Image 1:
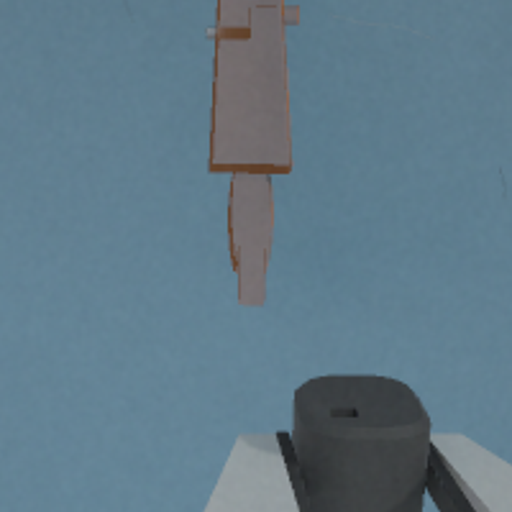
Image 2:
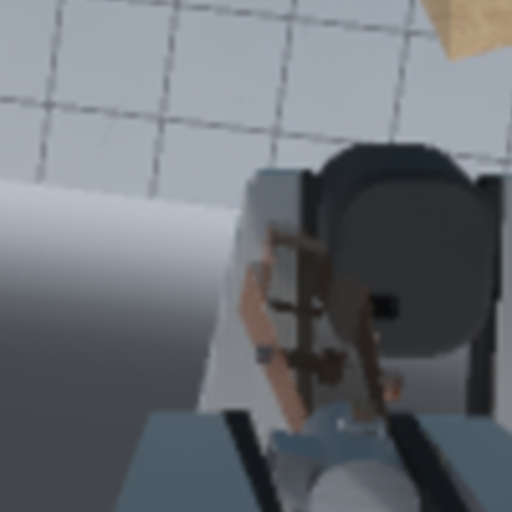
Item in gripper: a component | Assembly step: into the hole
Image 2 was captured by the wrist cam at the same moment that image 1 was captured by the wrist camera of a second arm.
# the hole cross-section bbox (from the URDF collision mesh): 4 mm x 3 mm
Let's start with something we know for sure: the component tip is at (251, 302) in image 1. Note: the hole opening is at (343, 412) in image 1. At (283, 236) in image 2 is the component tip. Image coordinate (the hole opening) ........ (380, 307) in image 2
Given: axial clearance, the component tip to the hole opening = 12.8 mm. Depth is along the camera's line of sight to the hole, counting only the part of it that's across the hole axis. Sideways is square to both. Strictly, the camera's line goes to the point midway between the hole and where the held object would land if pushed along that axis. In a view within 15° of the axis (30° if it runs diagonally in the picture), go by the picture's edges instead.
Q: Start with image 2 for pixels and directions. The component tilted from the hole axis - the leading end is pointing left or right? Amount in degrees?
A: 3° right

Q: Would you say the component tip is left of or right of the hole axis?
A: left

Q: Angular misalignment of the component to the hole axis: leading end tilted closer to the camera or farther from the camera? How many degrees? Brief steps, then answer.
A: If it were straight, the component would be seen about 15° from end-on
It's seen about 18° from end-on
Its rear end leans 18 - 15 = 3° farther from the camera, so its leading end points closer to the camera
Answer: 3° closer

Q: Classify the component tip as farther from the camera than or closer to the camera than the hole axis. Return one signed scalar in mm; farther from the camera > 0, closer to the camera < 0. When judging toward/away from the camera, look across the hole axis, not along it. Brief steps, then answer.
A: Image 2: leading end at (283, 236), hole at (380, 307)
Image 1: leading end at (251, 302), hole at (343, 412)
Let g be the gap along the axis, d the offset away from image 2's camera, and s the offset to the right in image 2
s ≈ -5.3 mm
In image 2 it looks -11.3 mm out along the axis: 0.32 g + 0.95 d + 0.04 s = -11.3
In image 1 it looks 15.3 mm out along the axis: 0.92 g - 0.31 d + 0.26 s = 15.3
Solving: g = 12.7 mm, d = -16.0 mm
Answer: -16.0

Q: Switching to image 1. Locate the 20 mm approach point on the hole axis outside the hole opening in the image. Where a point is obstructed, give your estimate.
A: (351, 275)

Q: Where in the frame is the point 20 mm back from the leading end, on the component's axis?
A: (250, 166)

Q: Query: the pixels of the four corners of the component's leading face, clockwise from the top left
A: (239, 298), (265, 299), (263, 306), (237, 305)

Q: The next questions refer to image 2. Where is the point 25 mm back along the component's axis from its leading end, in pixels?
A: (307, 316)

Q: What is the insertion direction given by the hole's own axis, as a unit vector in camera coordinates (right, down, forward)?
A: [0.00, -0.23, 0.97]

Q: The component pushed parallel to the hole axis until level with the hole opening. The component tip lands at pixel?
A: (270, 207)

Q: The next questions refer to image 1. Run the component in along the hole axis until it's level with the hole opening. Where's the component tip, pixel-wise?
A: (249, 382)
